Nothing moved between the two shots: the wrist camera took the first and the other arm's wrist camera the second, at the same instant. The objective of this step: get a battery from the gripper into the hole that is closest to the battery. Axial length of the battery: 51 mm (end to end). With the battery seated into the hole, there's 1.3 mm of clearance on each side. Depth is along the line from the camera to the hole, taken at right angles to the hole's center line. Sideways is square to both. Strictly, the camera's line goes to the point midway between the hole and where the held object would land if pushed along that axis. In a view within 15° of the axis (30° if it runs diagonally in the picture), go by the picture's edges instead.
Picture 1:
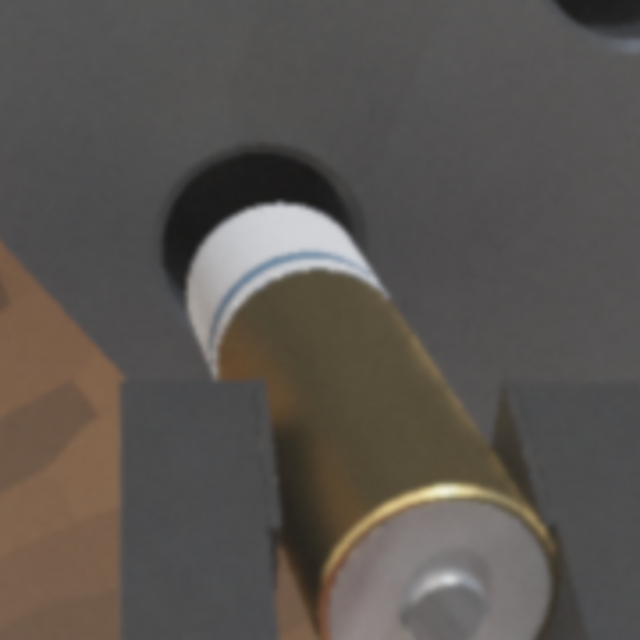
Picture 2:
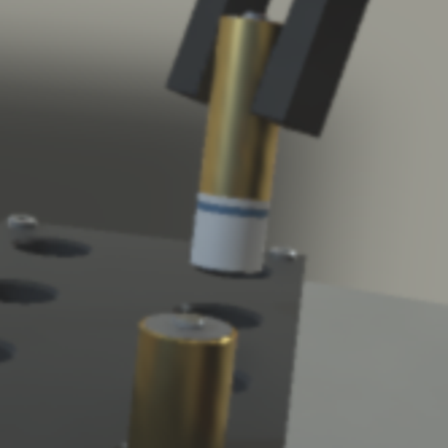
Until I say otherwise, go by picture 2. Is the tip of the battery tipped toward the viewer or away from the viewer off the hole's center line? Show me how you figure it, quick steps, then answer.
If it were straight, the battery would be seen about 76° from end-on
It's seen about 83° from end-on
Its back end leans 83 - 76 = 7° away from the viewer, so its tip points toward the viewer
So: Toward
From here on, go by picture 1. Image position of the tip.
[274, 288]
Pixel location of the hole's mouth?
[260, 250]
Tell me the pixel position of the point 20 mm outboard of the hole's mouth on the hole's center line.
[289, 316]
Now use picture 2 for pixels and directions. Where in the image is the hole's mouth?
[218, 315]
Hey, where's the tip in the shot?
[225, 267]
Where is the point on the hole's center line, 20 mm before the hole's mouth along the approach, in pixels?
[229, 219]
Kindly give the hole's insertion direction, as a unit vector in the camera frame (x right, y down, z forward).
[-0.12, 0.98, 0.18]
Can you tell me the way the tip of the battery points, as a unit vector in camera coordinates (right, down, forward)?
[-0.12, 0.99, 0.07]
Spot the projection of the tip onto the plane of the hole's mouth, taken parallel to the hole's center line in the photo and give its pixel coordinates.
[220, 315]
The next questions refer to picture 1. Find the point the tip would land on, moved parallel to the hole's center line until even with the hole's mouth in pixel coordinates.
[261, 257]
